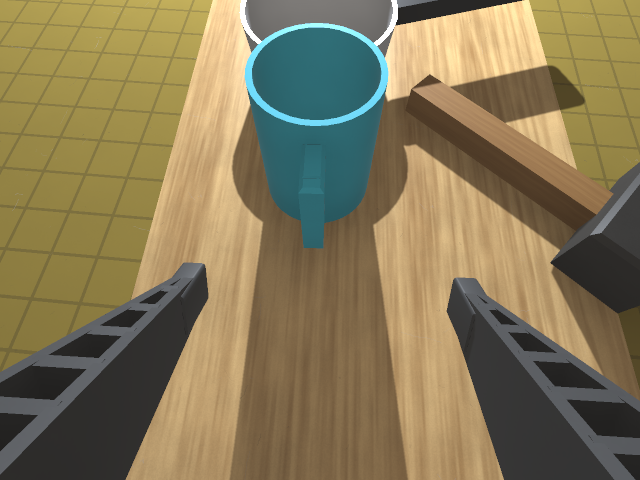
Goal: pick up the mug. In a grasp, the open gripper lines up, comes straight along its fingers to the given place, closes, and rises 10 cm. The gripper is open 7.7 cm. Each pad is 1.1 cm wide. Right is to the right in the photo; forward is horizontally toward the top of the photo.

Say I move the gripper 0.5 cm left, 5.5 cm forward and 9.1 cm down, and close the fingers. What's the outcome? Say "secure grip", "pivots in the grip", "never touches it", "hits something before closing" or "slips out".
secure grip

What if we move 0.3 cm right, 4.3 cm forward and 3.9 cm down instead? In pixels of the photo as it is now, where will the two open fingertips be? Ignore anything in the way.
[247, 219] and [415, 228]

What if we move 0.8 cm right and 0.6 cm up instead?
[228, 274] and [482, 288]

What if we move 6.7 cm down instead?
[245, 327] and [406, 337]

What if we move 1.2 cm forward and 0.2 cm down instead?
[213, 250] and [442, 263]

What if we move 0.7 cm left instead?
[187, 281] and [428, 295]

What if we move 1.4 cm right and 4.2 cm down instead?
[266, 314] and [450, 325]
